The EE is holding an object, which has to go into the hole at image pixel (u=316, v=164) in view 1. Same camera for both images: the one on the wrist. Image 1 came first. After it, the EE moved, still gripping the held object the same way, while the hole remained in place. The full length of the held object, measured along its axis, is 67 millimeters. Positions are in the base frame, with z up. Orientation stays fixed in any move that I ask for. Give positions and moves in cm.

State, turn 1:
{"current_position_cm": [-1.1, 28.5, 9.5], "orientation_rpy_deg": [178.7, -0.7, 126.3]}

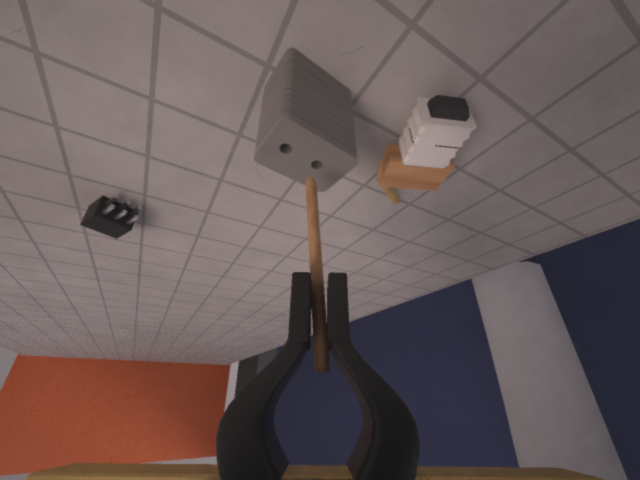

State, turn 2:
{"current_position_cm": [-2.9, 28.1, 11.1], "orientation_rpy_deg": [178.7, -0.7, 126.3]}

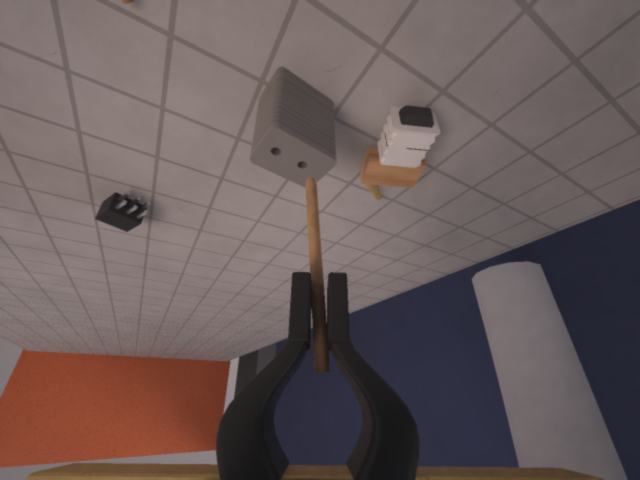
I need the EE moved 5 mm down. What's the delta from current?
[0.0, 0.0, -0.5]
